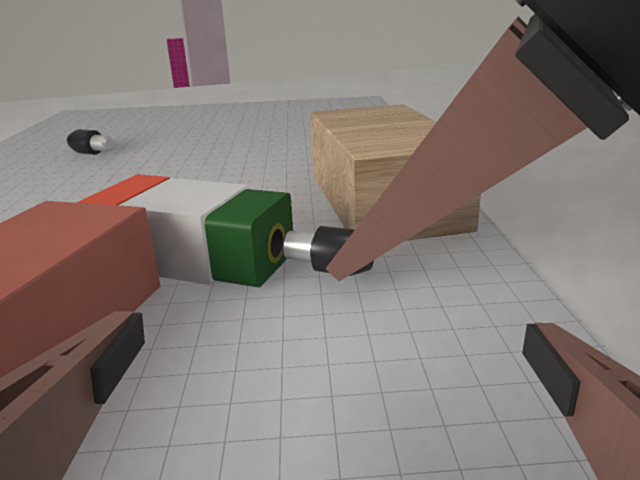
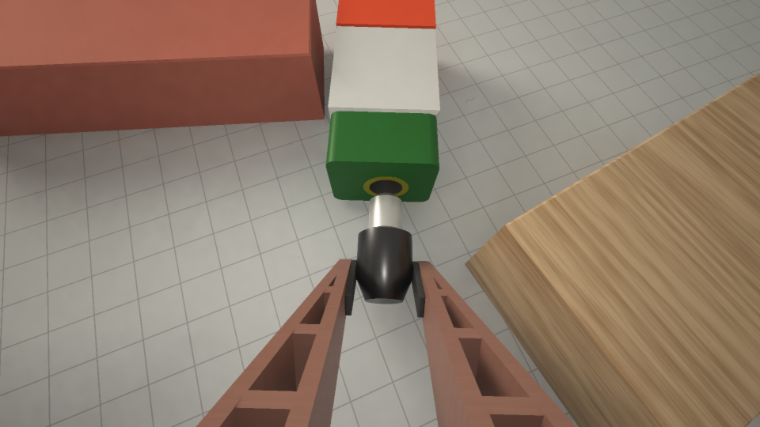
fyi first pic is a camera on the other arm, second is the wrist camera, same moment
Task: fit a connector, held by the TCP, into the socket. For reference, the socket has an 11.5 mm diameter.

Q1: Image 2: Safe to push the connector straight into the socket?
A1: Yes. It's lined up and straight, so slide it straight in.
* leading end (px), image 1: [285, 244]
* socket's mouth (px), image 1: [276, 243]
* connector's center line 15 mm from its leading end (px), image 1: [321, 248]
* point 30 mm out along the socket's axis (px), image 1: [349, 252]
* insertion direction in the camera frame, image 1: [-0.94, -0.11, 0.33]
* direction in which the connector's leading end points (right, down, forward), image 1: [-0.94, -0.11, 0.33]
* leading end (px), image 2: [385, 197]
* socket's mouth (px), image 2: [385, 187]
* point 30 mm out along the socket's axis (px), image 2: [384, 273]
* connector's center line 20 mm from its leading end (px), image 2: [384, 254]
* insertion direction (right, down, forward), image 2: [0.02, -0.92, 0.39]
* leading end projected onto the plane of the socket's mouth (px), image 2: [385, 187]
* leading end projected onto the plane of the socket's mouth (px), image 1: [276, 243]
